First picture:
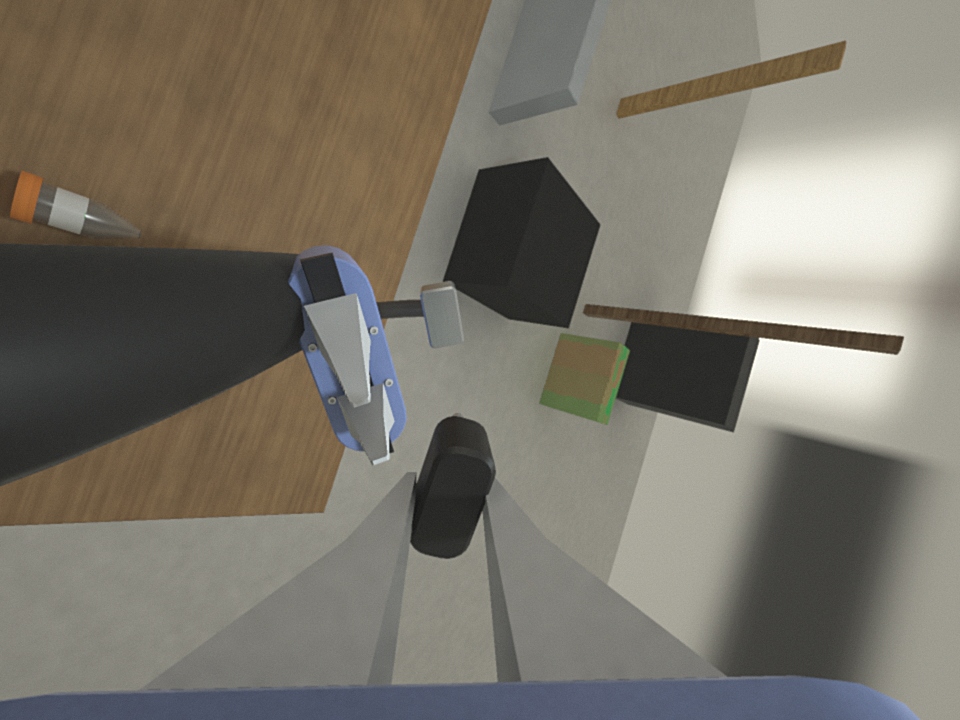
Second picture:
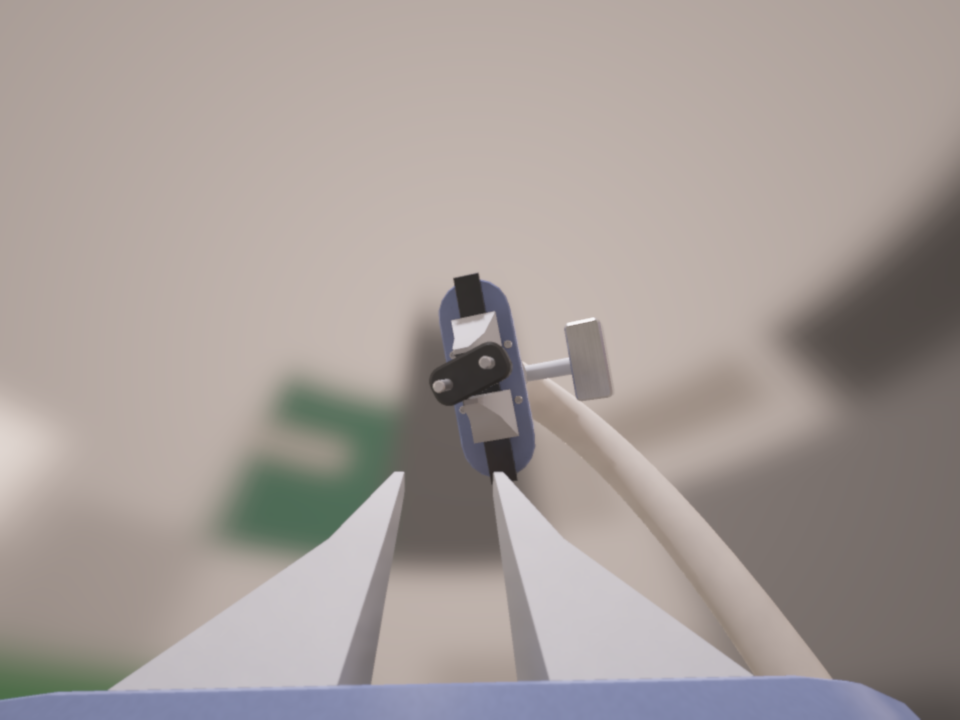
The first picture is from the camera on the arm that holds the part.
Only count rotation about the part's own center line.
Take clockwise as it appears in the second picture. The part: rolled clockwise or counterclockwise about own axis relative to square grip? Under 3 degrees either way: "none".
counterclockwise
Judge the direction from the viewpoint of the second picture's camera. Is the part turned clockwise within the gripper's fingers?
no
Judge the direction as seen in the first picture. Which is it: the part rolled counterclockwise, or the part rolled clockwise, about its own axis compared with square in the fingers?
clockwise
